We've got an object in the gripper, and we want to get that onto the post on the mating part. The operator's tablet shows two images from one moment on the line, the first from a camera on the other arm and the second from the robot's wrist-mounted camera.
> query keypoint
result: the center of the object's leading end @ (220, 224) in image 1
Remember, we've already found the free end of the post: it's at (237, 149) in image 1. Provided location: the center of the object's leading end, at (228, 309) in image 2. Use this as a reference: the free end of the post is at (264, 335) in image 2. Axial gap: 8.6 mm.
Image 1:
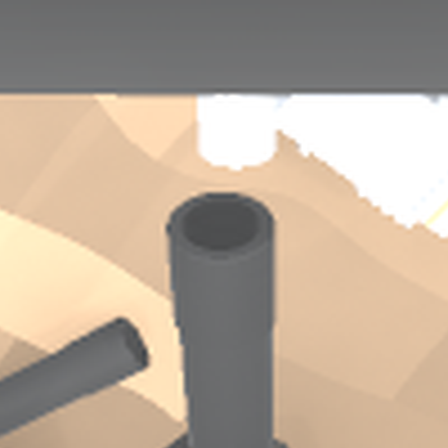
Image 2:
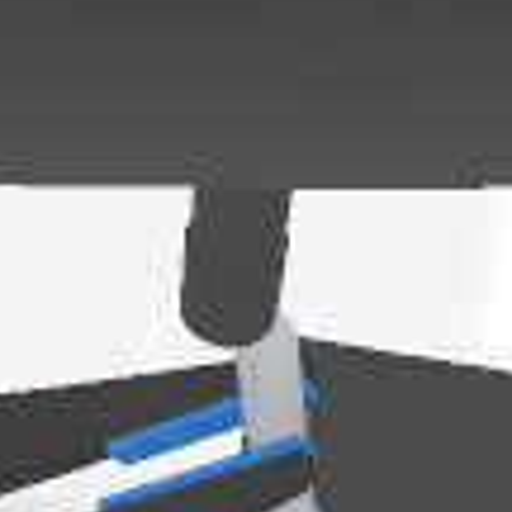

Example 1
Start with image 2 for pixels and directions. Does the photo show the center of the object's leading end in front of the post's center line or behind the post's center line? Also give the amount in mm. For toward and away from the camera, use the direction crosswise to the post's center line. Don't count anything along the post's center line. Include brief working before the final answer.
Image 2: leading end at (228, 309), post at (264, 335)
Image 1: leading end at (220, 224), post at (237, 149)
Let g be the gap along the axis, d the offset away from image 2's camera, and s the offset to the right in image 2
s ≈ -4.7 mm
In image 2 it looks 4.3 mm out along the axis: 0.6 g + 0.8 d + 0.02 s = 4.3
In image 1 it looks 9.6 mm out along the axis: 0.89 g + 0.12 d - 0.44 s = 9.6
Solving: g = 8.6 mm, d = -1.0 mm
Final answer: In front, 1.0 mm
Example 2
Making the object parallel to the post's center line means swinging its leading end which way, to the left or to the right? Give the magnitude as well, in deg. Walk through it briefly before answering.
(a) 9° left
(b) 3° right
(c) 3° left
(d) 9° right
Leading end at (228, 309)
20 mm back along its center line: (239, 219)
If it were straight, that would be at (214, 217)
The difference has a component of 24.6 px to the right
At about 7.52 px/mm, that's 24.6 / 7.52 = 3.3 mm
Its rear end leans asin(3.3 / 20) = 9° that way, so its leading end points to the left
Final answer: d
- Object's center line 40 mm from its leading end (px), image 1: (230, 426)
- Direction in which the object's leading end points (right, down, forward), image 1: [0.03, -0.87, -0.50]
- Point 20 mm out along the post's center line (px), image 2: (253, 248)
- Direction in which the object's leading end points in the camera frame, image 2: [-0.18, 0.73, 0.66]
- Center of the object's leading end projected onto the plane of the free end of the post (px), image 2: (233, 345)
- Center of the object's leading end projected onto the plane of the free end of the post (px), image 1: (219, 165)
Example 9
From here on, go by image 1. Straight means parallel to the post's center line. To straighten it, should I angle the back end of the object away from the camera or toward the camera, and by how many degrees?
Toward the camera, 10 degrees
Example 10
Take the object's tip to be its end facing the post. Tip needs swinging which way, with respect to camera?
Away from the camera.
